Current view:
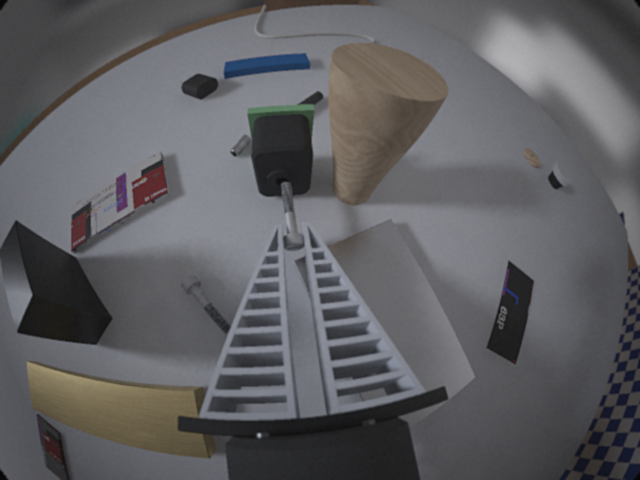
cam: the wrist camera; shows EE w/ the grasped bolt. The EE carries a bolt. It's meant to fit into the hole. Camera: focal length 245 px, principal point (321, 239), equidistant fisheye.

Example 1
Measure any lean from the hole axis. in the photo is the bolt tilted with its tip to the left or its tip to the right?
left
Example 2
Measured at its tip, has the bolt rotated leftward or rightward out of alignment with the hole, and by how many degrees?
Leftward, 3.2°
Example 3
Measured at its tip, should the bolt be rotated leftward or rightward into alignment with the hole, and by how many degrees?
Rightward, 3.2°
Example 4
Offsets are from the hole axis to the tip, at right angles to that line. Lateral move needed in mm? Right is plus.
-2.9 mm
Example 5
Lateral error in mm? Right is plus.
2.9 mm
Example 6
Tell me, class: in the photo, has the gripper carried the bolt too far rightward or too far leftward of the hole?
It has carried it too far rightward.
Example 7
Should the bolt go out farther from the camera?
No
